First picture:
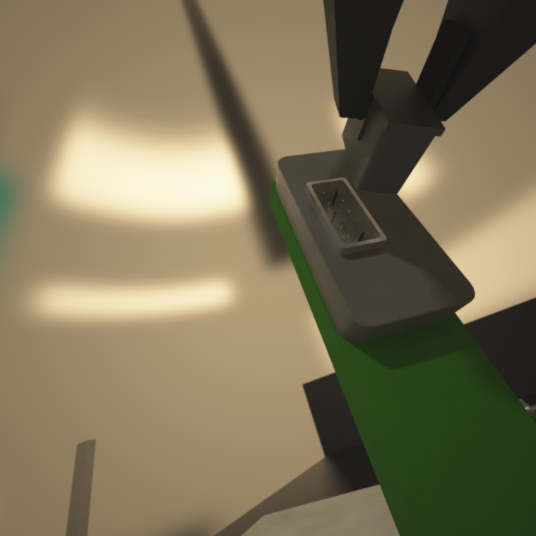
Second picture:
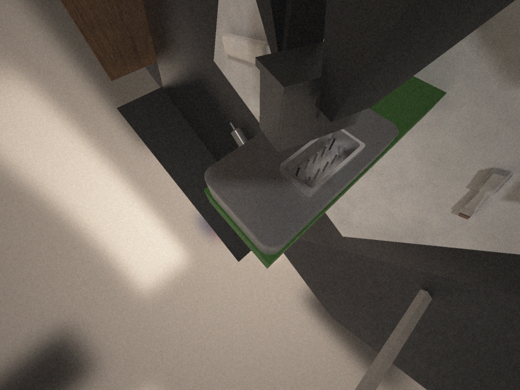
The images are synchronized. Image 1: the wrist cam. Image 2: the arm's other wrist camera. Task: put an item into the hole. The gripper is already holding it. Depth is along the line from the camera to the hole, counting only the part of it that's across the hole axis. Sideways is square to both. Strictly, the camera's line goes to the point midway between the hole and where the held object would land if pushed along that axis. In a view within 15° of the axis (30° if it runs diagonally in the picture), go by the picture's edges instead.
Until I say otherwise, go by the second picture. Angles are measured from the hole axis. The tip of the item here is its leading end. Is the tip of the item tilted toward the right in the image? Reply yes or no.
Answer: yes
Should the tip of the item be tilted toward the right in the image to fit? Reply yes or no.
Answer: no
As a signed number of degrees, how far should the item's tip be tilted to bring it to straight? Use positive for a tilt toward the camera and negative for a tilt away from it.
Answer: -4°
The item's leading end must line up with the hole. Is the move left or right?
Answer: Right
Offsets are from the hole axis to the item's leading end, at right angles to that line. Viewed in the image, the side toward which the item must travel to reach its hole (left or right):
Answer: Right
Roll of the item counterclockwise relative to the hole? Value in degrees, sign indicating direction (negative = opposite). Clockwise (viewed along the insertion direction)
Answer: -16
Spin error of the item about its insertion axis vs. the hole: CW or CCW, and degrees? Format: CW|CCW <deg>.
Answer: CW 16
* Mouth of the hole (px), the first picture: (343, 208)
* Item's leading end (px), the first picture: (367, 161)
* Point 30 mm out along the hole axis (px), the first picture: (371, 129)
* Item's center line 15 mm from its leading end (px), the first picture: (387, 118)
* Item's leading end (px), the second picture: (308, 125)
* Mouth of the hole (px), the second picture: (324, 154)
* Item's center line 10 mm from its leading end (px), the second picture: (315, 99)
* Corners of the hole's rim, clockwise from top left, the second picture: (284, 165), (334, 126), (361, 144), (311, 189)
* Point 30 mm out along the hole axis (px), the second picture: (356, 87)
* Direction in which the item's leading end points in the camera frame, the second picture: [-0.01, 0.51, 0.86]
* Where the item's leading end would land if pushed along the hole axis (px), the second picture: (299, 151)
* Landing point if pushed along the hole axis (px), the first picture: (354, 194)
